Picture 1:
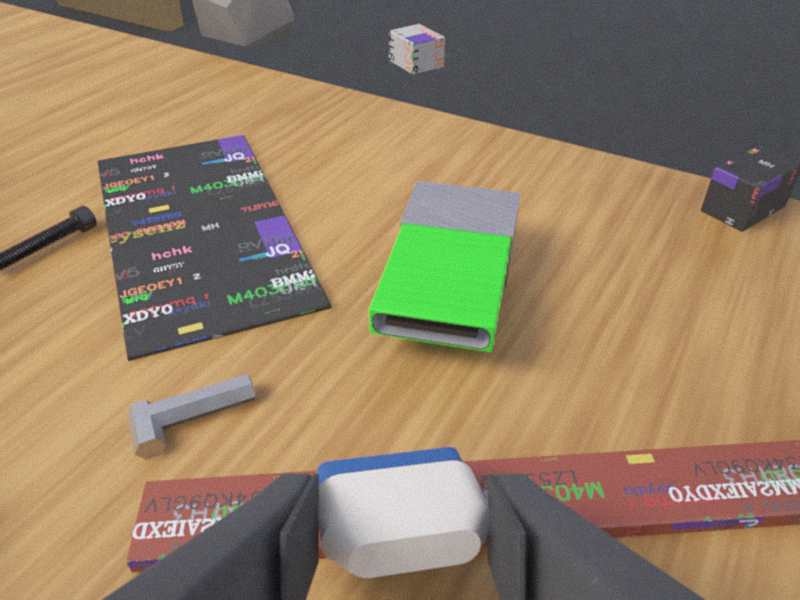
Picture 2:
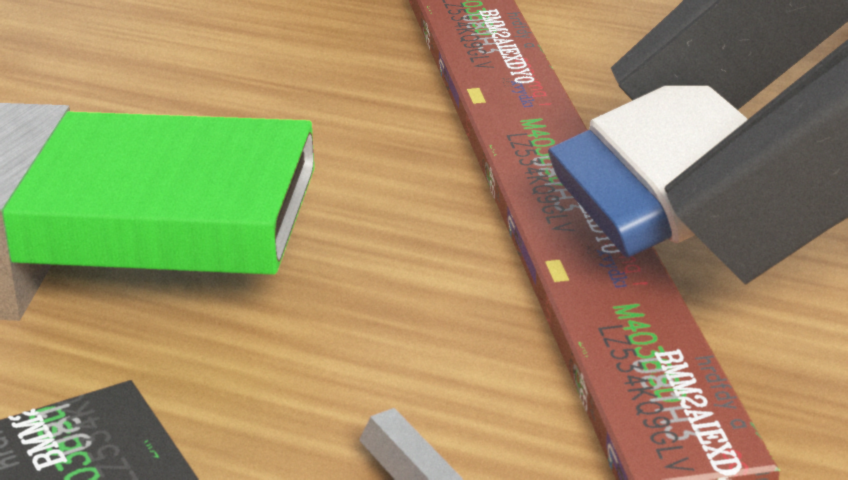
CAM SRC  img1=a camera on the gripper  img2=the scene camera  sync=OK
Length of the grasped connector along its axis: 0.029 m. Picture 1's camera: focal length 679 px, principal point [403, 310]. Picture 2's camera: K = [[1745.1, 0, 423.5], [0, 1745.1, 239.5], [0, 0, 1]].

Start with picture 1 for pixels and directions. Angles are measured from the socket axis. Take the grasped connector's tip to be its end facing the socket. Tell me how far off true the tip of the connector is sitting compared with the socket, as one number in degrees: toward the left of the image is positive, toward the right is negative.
19.7°
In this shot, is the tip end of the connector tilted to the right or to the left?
It's tilted to the left.
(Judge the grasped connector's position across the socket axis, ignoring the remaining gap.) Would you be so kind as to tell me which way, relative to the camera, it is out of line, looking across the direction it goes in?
Toward the camera
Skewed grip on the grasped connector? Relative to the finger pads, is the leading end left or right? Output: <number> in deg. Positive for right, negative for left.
-11.6
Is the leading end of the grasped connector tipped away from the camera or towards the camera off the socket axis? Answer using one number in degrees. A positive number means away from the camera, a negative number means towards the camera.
22.7
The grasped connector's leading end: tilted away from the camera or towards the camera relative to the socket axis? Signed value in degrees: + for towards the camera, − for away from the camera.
-22.7
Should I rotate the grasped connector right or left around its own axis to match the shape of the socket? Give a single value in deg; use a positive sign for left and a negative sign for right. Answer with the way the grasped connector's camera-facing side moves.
-0.1
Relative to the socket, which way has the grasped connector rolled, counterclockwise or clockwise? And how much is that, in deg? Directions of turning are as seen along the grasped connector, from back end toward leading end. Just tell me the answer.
Counterclockwise, 0.1°
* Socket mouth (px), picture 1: [430, 330]
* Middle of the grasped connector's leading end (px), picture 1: [388, 466]
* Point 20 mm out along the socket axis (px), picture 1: [416, 380]
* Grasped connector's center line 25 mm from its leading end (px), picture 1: [411, 539]
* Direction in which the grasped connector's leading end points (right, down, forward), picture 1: [-0.20, -0.39, 0.90]
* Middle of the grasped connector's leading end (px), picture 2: [585, 201]
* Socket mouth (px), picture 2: [295, 194]
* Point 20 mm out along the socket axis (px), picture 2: [411, 199]
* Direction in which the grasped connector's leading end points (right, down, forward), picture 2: [-0.90, 0.42, -0.09]
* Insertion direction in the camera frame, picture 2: [-0.99, -0.04, 0.11]
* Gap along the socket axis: 49.5 mm
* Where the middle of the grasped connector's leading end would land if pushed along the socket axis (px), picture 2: [294, 189]
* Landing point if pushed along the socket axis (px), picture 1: [428, 327]
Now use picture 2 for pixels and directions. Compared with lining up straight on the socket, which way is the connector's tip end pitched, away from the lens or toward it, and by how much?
Toward the lens, 12.7°
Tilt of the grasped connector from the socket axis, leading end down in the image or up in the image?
Down
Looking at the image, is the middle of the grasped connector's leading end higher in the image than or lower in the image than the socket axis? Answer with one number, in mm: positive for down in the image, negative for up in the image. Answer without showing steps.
-0.8
